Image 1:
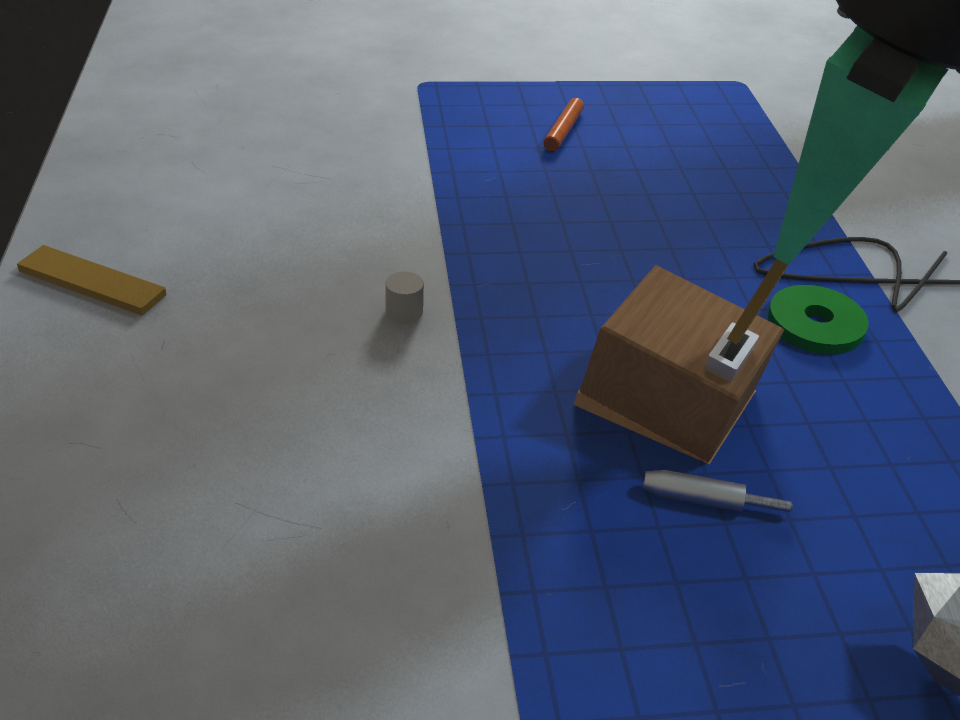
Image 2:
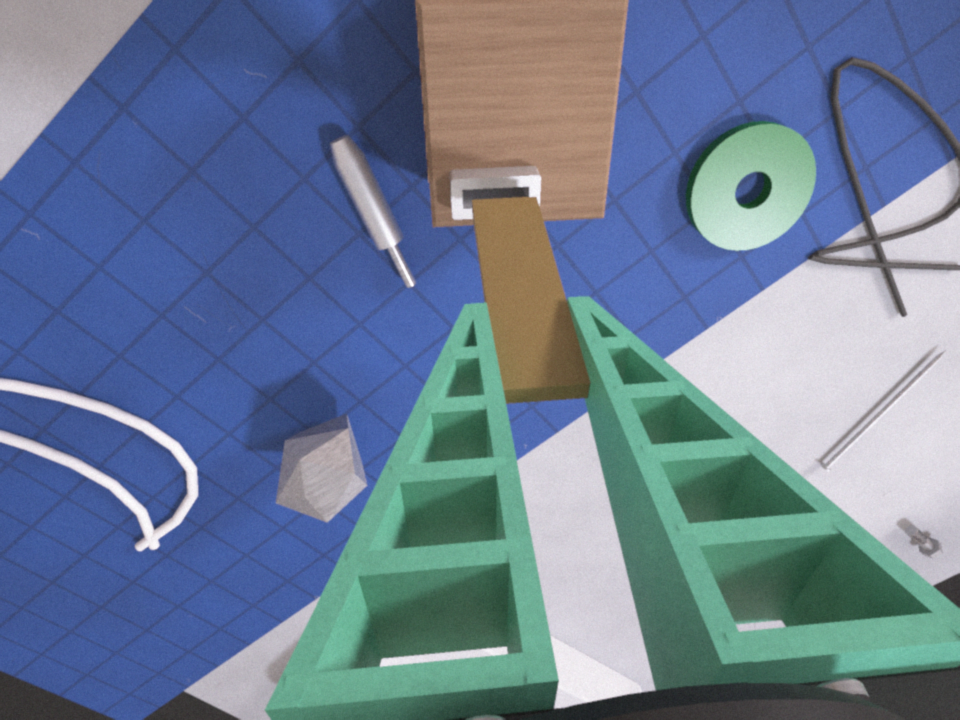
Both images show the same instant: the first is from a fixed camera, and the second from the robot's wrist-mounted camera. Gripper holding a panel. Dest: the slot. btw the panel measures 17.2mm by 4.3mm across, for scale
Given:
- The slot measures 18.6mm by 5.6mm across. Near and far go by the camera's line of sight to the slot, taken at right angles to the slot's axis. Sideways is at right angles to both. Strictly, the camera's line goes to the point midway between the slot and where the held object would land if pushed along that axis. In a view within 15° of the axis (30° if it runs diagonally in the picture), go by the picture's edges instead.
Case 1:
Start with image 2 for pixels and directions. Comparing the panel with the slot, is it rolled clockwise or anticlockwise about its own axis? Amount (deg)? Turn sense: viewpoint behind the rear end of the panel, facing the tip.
0°

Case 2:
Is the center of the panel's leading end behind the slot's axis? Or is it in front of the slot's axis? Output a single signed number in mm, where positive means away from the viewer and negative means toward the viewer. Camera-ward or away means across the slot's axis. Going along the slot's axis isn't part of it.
-0.3

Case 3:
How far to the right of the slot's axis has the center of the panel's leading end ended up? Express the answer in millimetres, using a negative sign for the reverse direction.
1.6

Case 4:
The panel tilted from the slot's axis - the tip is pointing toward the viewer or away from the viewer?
toward

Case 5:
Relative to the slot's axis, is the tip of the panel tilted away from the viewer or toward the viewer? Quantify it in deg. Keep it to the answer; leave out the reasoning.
toward, 6°
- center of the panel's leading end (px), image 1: (739, 330)
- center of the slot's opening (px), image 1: (734, 345)
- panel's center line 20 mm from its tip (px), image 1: (762, 293)
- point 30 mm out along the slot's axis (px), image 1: (761, 285)
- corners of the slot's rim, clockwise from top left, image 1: (736, 329), (749, 336), (732, 361), (718, 354)
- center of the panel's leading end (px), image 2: (504, 205)
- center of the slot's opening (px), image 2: (496, 197)
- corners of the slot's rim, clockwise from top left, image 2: (462, 189), (529, 186), (529, 205), (462, 209)
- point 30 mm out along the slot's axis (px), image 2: (509, 248)
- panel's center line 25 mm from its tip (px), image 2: (515, 258)
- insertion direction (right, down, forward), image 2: [-0.09, -0.61, 0.78]
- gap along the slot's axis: 6.5 mm
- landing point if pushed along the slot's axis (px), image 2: (501, 195)
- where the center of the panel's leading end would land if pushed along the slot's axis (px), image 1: (734, 342)

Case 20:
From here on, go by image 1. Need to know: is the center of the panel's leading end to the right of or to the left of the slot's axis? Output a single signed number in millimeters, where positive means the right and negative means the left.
-0.5

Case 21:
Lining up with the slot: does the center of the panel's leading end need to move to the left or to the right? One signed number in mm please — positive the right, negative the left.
0.5
